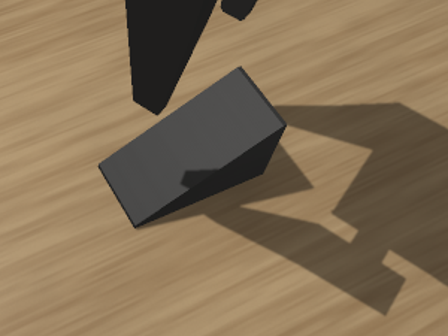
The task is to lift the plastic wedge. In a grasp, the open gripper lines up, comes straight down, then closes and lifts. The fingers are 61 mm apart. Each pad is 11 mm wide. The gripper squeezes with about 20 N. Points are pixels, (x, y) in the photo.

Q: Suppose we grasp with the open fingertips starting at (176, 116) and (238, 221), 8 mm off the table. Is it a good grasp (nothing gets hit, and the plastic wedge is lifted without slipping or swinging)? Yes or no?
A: Yes
